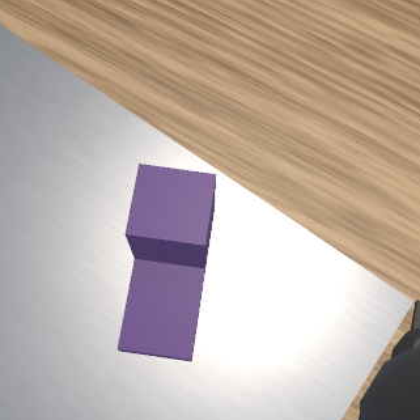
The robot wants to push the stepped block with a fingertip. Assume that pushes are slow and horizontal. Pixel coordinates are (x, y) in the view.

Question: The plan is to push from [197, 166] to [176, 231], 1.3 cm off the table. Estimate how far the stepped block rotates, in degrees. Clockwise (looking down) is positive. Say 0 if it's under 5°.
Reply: 0

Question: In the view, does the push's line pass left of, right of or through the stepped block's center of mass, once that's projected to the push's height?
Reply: Through it
